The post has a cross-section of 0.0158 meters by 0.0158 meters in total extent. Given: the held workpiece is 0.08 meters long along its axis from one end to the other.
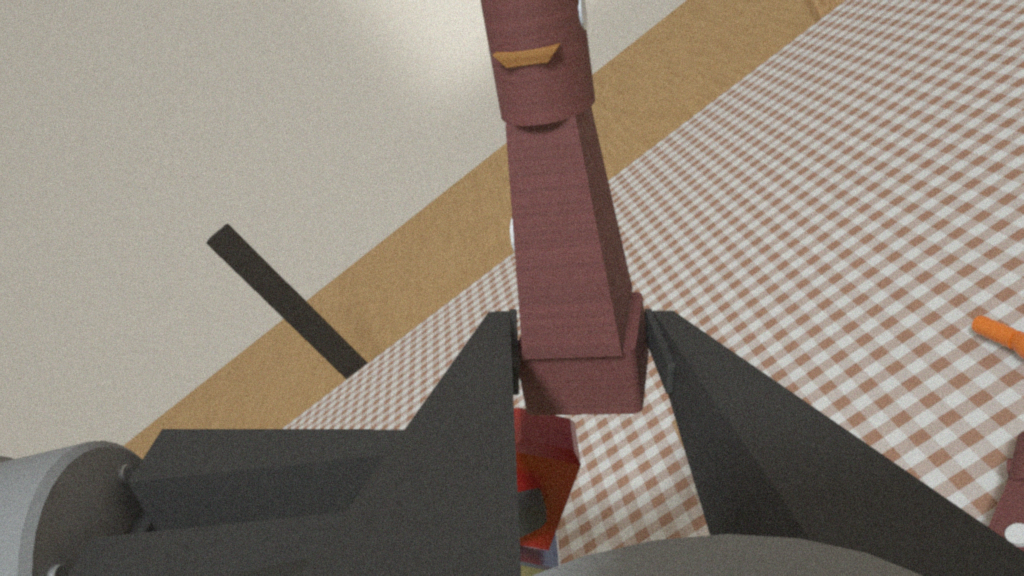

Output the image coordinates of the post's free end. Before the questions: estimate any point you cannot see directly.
(546, 428)
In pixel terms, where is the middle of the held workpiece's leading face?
(589, 381)
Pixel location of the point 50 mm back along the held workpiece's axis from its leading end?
(554, 147)
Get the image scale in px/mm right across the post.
4.6
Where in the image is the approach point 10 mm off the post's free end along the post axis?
(559, 391)
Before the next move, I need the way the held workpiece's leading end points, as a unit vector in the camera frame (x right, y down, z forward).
[0.17, 0.89, 0.43]
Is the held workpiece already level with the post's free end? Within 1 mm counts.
No
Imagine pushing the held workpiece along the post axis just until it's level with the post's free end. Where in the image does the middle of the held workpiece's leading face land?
(565, 449)
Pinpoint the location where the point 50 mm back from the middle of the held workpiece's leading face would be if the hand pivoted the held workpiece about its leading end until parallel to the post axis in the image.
(673, 152)
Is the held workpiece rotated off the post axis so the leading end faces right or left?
Right
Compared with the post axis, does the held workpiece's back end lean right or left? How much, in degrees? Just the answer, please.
Left, 23.8 degrees
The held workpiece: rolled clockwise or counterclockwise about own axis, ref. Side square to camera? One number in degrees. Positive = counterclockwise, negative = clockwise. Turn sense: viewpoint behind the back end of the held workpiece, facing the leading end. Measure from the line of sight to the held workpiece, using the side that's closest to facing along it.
-11.7
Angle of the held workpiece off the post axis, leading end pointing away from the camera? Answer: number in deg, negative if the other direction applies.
7.2
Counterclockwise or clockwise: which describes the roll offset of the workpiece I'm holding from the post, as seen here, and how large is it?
Clockwise, 12.6°.
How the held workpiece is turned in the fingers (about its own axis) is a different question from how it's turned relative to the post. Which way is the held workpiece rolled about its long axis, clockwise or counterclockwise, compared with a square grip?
Clockwise
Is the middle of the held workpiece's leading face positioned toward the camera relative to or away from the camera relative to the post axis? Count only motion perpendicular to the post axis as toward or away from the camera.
Toward
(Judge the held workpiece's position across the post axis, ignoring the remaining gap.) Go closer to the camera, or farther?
Farther.
